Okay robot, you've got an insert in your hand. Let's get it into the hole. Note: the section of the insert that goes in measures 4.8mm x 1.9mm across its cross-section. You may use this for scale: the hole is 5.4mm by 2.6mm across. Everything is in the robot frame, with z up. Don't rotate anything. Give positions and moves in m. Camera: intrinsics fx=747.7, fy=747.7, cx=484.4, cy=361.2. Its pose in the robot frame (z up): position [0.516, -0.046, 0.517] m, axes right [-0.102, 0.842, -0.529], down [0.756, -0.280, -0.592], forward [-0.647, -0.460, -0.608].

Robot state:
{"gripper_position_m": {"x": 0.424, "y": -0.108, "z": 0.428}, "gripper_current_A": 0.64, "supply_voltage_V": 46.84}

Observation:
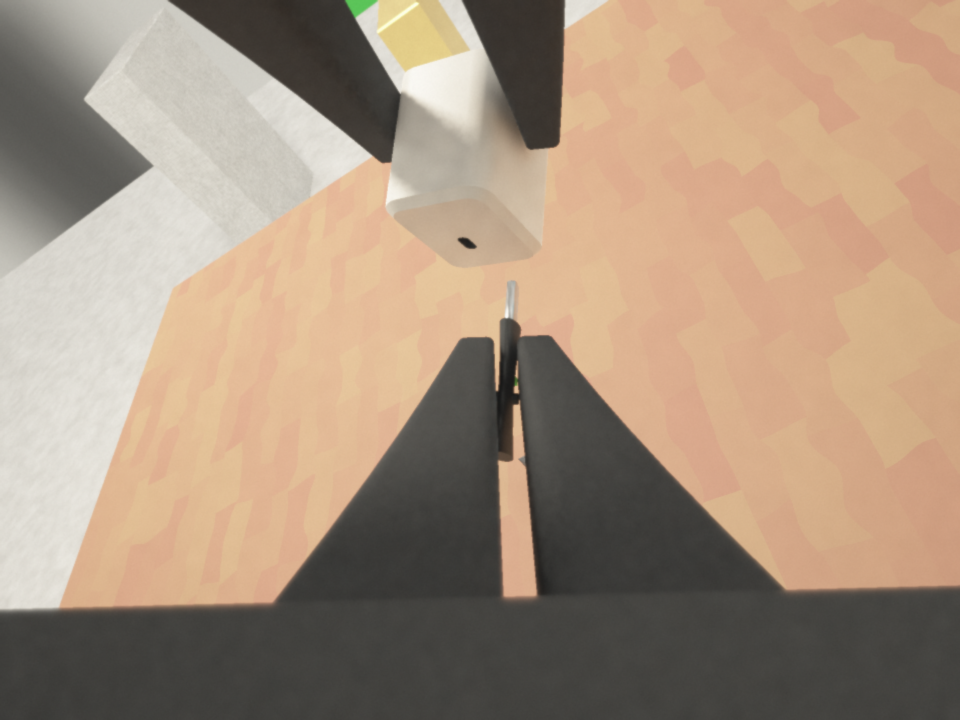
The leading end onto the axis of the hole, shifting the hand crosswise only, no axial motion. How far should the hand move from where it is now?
{"x": 0.000, "y": -0.009, "z": 0.004}
